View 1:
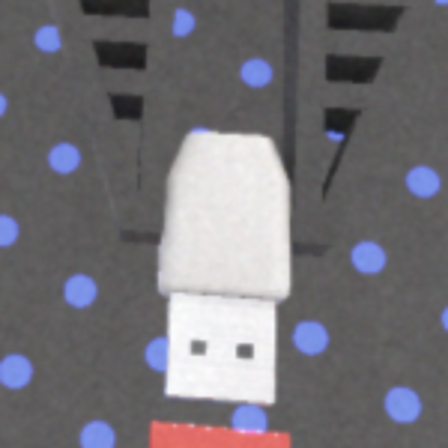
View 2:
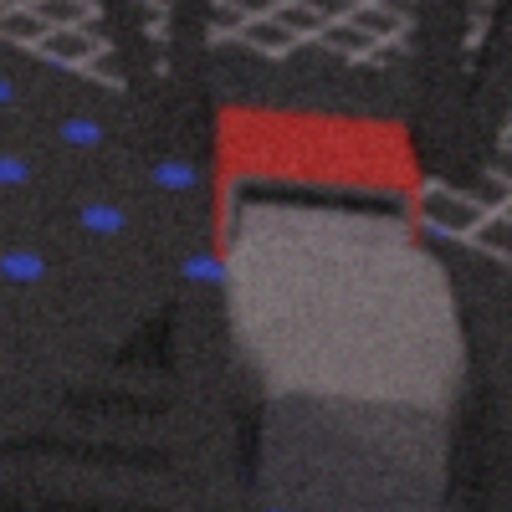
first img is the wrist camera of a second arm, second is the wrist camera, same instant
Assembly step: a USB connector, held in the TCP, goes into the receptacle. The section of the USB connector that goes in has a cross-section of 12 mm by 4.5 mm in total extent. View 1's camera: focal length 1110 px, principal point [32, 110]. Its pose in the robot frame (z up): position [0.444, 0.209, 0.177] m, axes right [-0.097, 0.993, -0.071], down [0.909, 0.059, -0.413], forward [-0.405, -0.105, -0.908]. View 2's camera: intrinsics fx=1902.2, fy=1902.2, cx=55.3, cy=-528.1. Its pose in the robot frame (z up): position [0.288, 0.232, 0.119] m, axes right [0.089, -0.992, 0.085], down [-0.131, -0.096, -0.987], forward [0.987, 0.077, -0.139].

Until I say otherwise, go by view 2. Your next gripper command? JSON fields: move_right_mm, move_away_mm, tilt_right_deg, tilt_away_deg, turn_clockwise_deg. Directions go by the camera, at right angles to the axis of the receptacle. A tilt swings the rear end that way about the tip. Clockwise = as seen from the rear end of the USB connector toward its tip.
{"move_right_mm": 0.0, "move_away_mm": 0.0, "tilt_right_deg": 0, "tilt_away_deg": 0, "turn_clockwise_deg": 0}
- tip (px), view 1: [217, 401]
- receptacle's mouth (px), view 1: [217, 429]
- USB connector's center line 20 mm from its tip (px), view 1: [224, 230]
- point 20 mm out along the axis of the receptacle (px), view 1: [223, 255]
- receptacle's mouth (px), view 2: [317, 223]
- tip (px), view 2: [320, 240]
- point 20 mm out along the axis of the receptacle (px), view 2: [335, 346]
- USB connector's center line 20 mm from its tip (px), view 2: [339, 369]
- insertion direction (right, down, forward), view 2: [0.08, -0.01, 1.00]
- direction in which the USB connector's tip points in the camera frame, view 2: [0.08, -0.01, 1.00]
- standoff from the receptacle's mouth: 3.1 mm
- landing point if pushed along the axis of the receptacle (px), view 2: [318, 223]
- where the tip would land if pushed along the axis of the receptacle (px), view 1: [216, 429]
